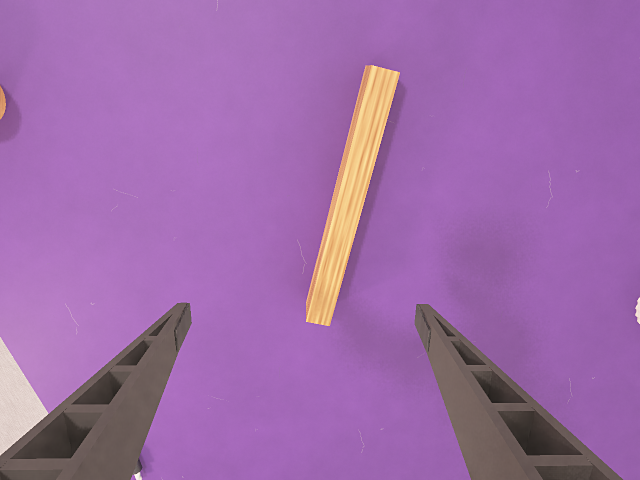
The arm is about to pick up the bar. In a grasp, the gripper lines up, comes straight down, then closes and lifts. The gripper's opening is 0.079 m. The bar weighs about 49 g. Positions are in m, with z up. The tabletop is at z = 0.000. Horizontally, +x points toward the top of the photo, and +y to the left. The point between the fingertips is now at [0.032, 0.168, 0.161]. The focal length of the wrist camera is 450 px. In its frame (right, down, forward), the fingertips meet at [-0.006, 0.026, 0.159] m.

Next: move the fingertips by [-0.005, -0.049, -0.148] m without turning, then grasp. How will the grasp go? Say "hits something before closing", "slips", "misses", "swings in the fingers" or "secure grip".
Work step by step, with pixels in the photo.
Open fingertips: [319, 205] and [437, 207]
Their height above the table: 0.014 m
Way in: clear.
The fingers overlap it by 0.015 m from their tips.
Width at the pads: 0.017 m
Once gripped, the pads press on it about 5° from head-on.
Weight: about 49 g
Center of mass: [346, 203], 0.002 m horizontally from the middle of where it's gripped
The pads can hold that.
Answer: secure grip
